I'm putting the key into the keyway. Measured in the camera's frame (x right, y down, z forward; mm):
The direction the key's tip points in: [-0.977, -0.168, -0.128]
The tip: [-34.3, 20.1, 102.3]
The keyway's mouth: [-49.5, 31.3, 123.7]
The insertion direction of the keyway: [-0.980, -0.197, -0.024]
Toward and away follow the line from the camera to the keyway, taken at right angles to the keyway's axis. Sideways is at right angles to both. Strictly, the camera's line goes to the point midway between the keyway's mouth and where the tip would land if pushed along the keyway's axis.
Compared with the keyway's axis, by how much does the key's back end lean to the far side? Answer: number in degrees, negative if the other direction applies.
+5
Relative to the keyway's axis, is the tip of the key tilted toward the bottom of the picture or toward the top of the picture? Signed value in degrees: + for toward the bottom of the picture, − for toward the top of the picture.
+3
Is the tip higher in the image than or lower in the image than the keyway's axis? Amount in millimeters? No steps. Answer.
Higher, 7 mm
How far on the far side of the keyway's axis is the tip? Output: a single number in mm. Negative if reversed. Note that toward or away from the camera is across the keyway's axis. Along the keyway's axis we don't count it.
-25
